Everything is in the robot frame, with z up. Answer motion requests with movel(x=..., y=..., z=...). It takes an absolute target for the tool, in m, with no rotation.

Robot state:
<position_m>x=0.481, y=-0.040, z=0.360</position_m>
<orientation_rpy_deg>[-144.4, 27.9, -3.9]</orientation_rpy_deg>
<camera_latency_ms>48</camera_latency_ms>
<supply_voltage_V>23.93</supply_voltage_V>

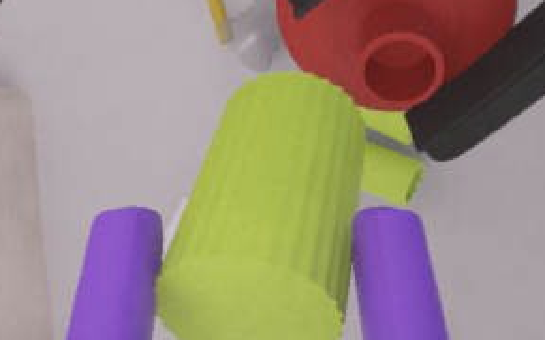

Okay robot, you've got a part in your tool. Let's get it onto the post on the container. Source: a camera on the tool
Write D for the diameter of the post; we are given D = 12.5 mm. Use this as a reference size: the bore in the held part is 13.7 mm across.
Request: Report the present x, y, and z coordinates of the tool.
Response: x=0.481, y=-0.040, z=0.360
